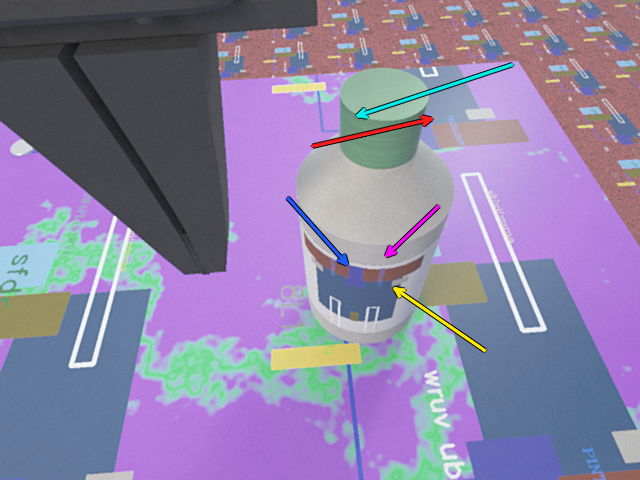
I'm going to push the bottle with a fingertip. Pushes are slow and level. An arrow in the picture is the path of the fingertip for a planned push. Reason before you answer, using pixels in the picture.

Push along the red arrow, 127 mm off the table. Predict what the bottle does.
Center of mass: [367, 237]
Path: [313, 146] to [430, 119]
The push is 127 mm up, and the edge of the base is 31 mm past the center of mass.
Tipping takes table friction over about 0.2, and most tables have more.
Answer: It starts to tip over.
